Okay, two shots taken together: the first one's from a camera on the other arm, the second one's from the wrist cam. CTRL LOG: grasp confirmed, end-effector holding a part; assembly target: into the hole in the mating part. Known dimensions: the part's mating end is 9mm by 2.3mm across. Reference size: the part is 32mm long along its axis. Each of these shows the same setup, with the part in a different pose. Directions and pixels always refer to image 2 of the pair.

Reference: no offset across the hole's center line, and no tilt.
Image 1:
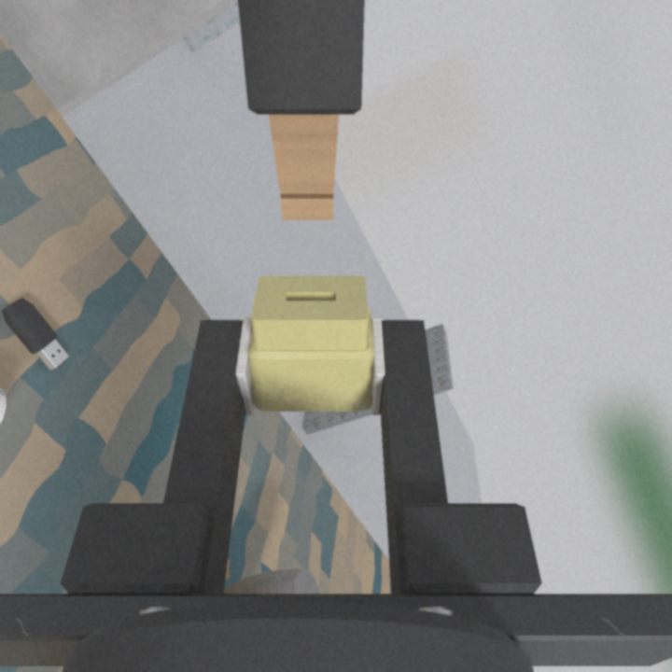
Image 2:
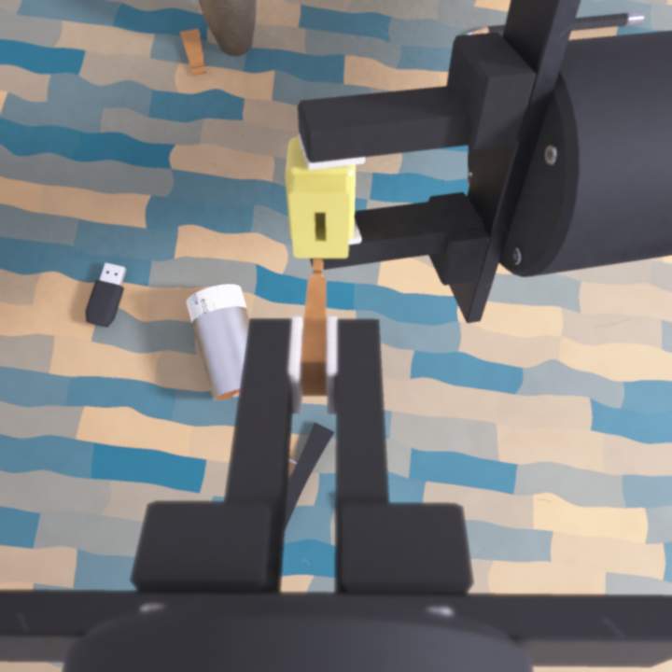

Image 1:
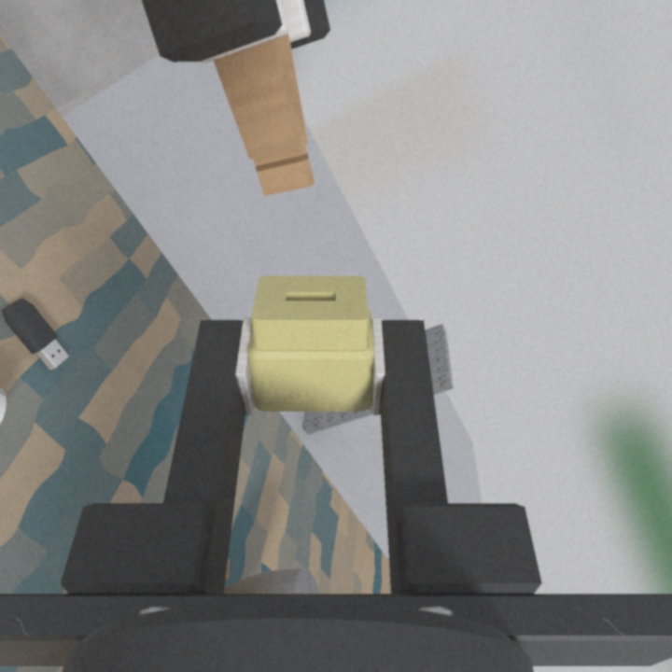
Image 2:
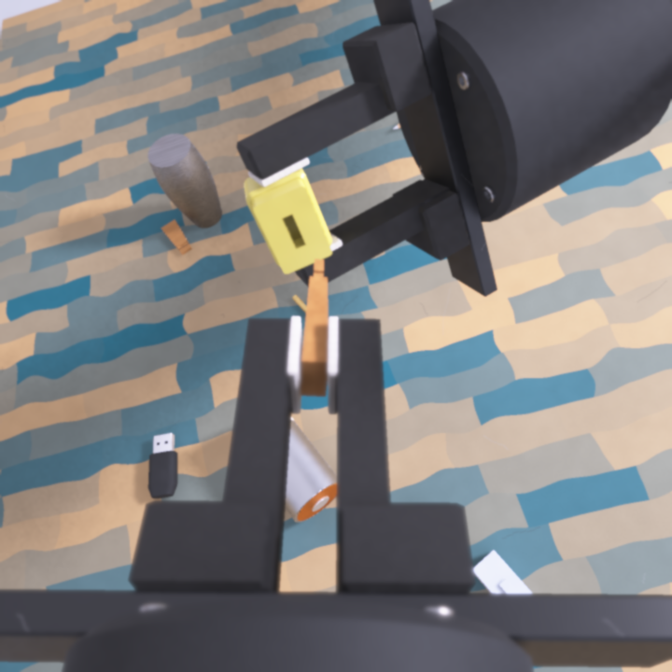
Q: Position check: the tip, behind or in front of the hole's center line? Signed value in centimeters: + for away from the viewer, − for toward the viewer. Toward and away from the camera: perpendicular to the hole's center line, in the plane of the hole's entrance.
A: 0.27
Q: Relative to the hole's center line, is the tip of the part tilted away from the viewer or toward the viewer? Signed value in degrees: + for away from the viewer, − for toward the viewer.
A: -15.8
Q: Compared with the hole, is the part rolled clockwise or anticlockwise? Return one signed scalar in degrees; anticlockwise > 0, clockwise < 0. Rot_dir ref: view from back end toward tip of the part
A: -23.1
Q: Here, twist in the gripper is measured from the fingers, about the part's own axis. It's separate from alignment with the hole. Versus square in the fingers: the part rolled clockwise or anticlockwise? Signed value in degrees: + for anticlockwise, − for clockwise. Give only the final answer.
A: -3.9
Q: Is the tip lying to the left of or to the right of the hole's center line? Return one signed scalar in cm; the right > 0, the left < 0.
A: 0.25

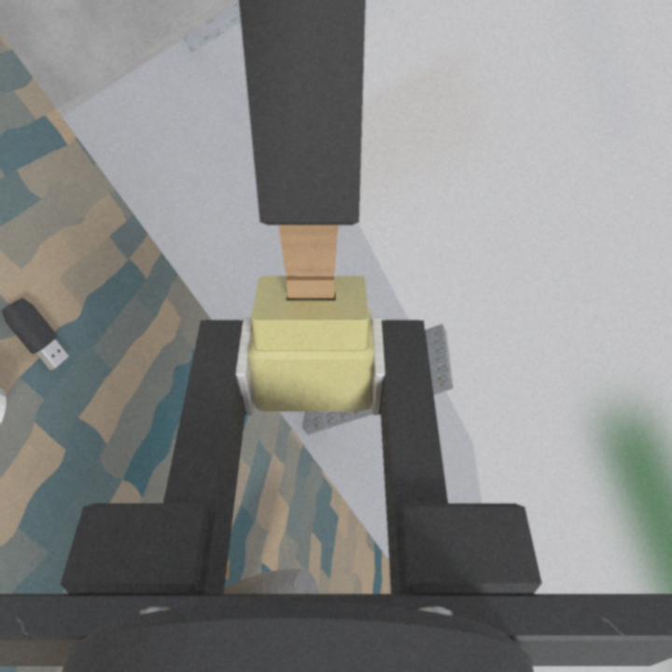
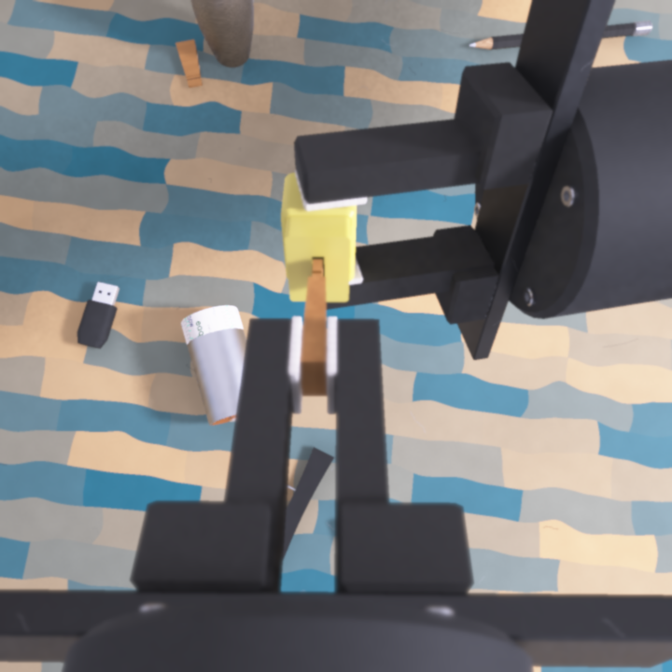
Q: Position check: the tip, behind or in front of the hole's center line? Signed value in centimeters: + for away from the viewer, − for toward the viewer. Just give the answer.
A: -0.01
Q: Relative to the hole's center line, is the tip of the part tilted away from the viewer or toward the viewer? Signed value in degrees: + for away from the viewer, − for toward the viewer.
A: 0.1
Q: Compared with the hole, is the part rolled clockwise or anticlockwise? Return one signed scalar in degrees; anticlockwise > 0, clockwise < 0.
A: 0.0
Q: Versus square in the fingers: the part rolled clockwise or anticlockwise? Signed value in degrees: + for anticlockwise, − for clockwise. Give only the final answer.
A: 0.0
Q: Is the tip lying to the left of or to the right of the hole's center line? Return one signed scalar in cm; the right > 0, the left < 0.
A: -0.01

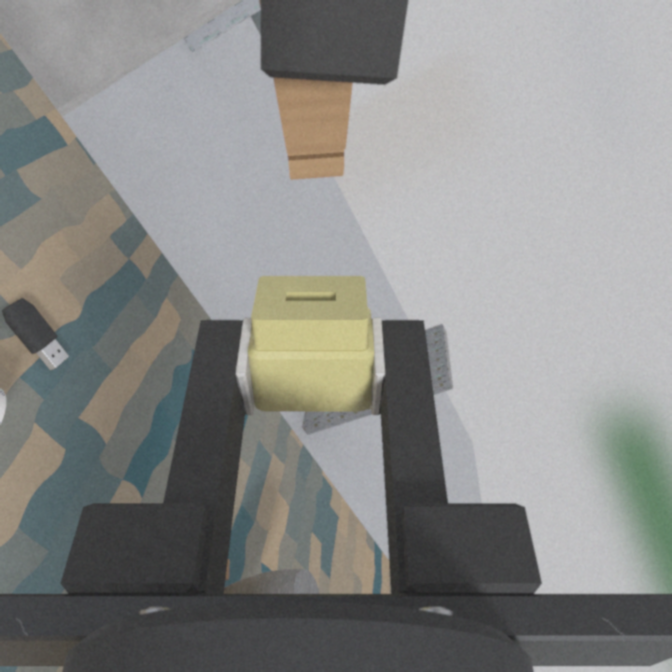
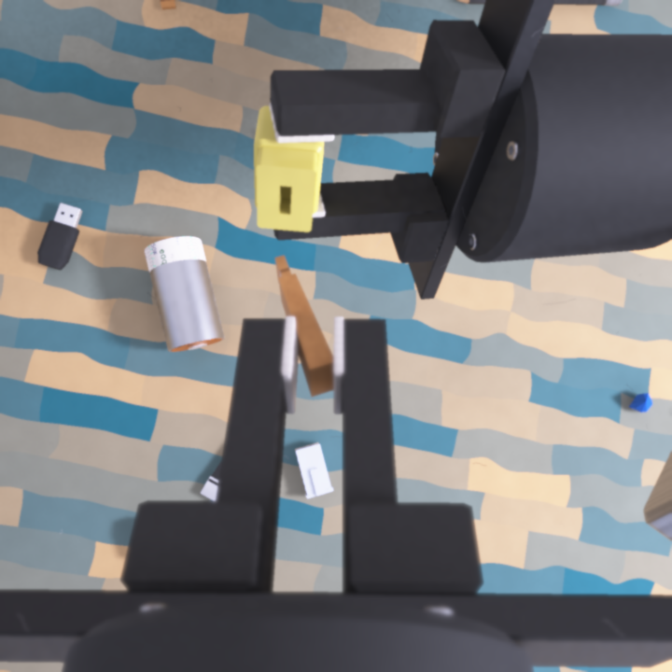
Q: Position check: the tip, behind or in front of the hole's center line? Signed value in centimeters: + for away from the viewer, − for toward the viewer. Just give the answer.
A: -0.17
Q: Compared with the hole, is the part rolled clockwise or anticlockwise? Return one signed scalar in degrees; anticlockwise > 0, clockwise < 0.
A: 6.0
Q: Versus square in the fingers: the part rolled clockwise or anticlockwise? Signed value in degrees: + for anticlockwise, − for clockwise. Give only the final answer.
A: -0.3
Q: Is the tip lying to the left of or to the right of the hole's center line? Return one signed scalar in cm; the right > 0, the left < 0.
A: 0.05

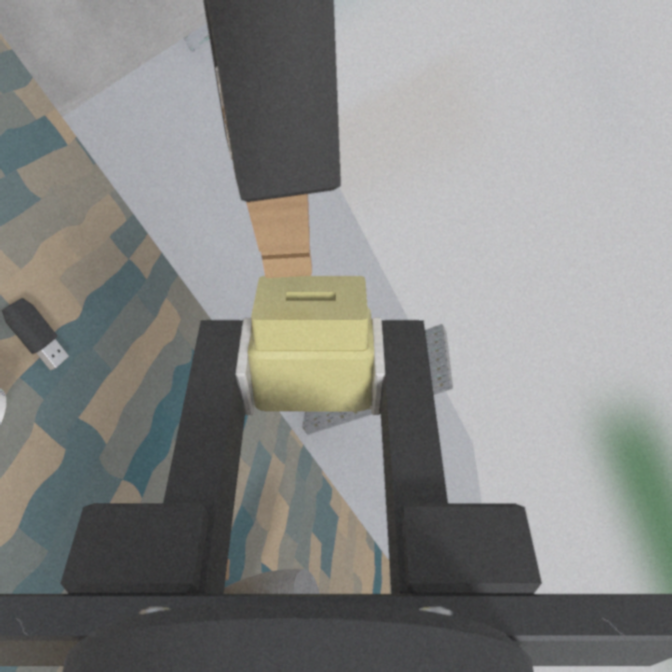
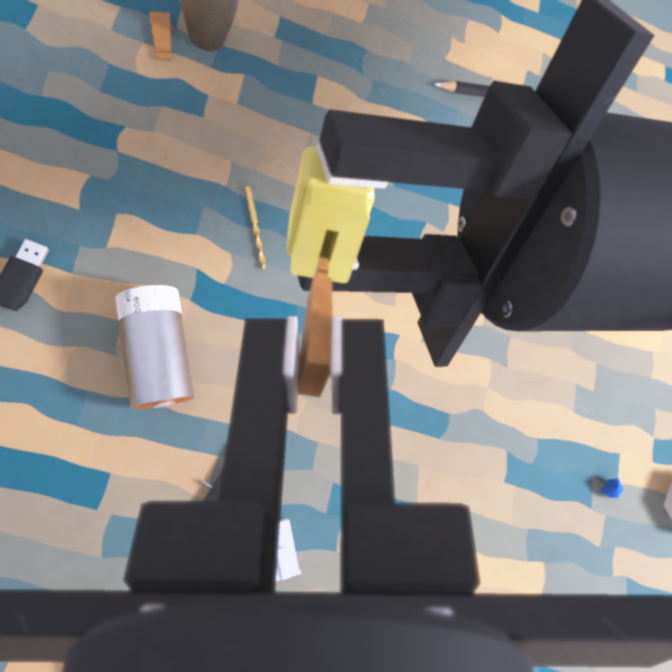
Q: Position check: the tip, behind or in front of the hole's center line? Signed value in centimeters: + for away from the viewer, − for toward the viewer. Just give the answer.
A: 0.38
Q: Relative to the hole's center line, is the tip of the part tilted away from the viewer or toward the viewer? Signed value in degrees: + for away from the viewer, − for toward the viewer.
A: -4.0
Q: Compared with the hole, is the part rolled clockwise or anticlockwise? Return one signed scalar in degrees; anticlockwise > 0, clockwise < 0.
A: -0.6
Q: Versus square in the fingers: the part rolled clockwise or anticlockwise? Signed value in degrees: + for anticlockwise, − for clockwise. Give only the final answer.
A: -13.9
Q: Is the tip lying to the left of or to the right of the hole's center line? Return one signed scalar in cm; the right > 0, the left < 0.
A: -0.19

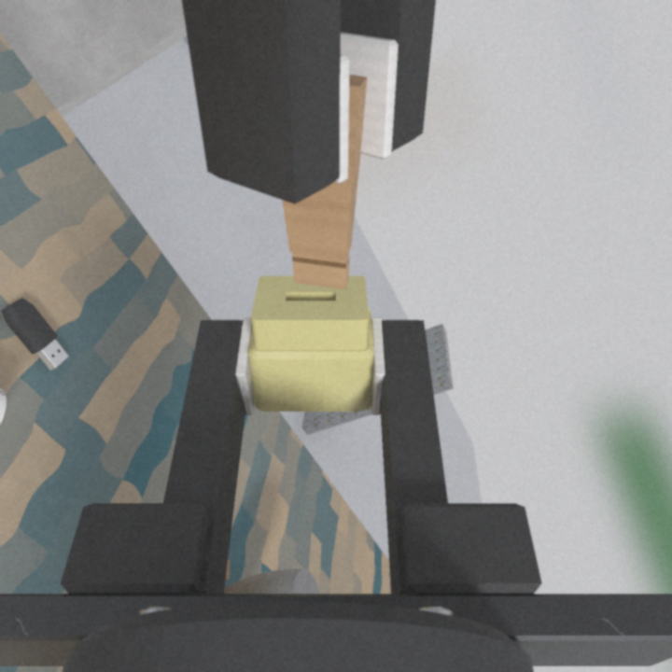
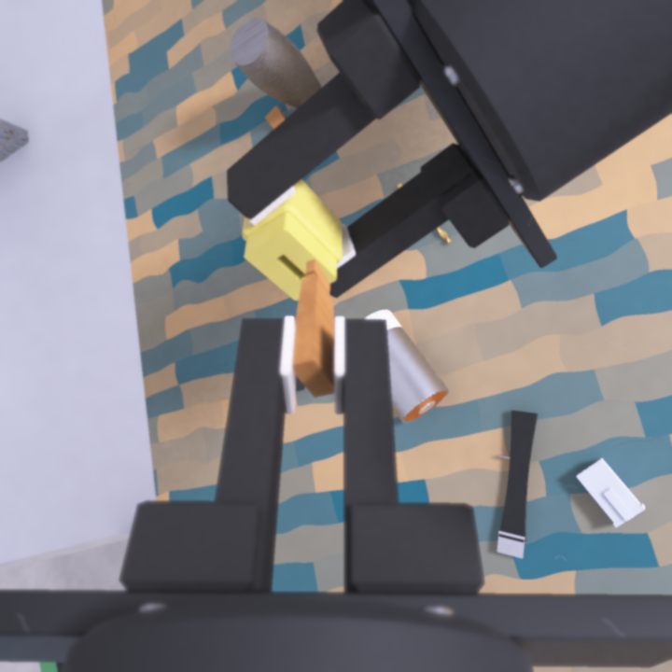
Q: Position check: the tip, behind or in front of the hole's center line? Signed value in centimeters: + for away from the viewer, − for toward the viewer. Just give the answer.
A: -0.97
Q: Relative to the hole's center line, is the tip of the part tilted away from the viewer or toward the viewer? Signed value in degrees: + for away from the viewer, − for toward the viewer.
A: 0.0
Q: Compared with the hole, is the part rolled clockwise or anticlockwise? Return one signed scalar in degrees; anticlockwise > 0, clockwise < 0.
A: -14.2
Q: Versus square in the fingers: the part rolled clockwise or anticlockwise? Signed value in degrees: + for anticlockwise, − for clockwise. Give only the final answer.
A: 22.7
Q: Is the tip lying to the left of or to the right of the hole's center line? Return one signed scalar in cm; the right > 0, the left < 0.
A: 0.70
